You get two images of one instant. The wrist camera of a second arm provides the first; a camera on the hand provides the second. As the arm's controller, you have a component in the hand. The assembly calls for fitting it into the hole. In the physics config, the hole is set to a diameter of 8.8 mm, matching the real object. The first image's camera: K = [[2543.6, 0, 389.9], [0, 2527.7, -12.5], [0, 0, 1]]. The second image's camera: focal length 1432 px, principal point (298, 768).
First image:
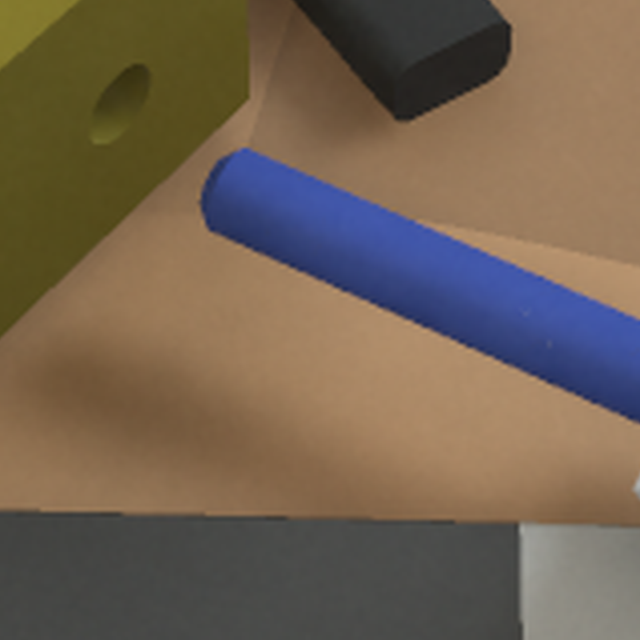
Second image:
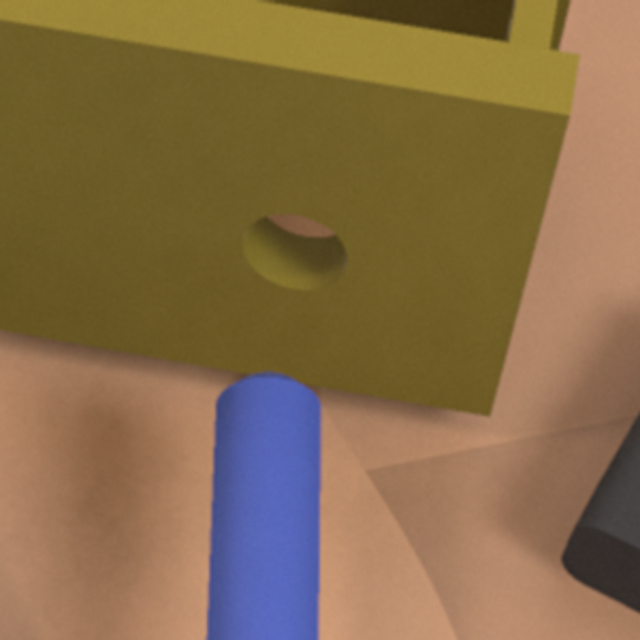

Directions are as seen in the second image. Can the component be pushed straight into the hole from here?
Not yet. Swing the component's tail end 10° left, pivoting on its leading end. Move the component 0.5 mm left and 3.2 mm toward the camera. Then slide it straight in.
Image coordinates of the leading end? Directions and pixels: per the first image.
(214, 183)
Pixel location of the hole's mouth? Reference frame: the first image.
(120, 104)
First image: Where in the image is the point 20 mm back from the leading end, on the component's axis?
(403, 267)
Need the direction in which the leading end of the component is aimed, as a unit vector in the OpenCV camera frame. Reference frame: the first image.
[-0.89, -0.37, 0.28]
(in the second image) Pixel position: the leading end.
(268, 392)
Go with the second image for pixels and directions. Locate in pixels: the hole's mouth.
(294, 253)
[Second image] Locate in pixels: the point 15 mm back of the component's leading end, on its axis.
(264, 557)
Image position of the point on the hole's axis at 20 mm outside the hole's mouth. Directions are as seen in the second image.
(246, 459)
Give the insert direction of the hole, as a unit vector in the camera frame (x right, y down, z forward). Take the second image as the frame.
[0.19, -0.92, 0.35]
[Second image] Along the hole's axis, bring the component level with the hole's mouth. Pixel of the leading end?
(295, 280)
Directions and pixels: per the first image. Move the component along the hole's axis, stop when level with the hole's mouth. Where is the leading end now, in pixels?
(123, 124)
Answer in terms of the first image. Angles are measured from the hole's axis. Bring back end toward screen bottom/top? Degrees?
Toward screen bottom, 8°
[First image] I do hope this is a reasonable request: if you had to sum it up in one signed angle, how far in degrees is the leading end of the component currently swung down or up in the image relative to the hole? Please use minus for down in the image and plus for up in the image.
-8°
